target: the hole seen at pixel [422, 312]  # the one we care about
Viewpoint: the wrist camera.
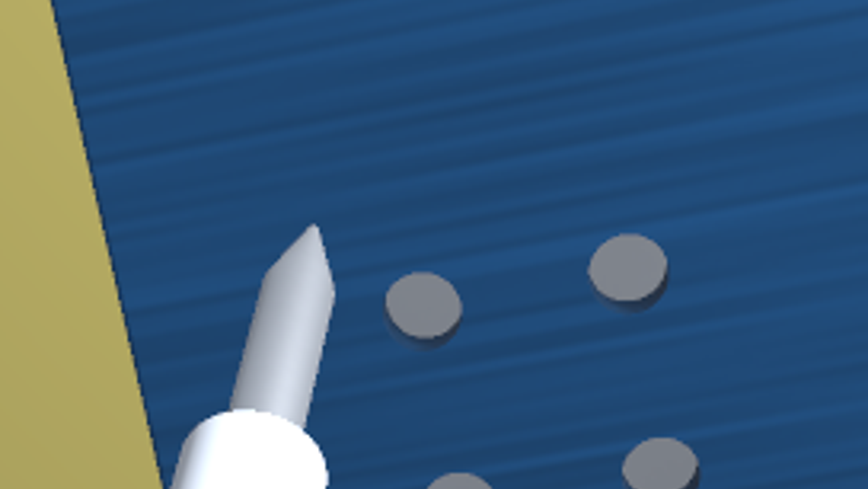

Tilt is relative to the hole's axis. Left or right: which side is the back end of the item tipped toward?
Left

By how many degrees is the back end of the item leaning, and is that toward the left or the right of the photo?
4°, toward the left.

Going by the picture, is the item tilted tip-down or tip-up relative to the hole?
tip-up

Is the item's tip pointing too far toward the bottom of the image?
No

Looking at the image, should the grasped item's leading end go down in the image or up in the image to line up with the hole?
Down

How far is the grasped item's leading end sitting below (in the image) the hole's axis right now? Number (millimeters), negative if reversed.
-8

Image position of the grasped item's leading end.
(313, 230)

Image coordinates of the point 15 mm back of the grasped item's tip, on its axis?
(281, 358)

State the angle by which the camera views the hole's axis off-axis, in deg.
12

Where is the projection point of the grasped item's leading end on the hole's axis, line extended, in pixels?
(414, 344)

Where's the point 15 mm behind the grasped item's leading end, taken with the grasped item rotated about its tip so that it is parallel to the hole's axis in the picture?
(293, 273)

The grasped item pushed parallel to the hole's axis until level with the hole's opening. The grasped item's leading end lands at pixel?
(325, 202)

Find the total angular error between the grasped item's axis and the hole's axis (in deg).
23

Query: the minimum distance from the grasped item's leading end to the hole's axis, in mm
11
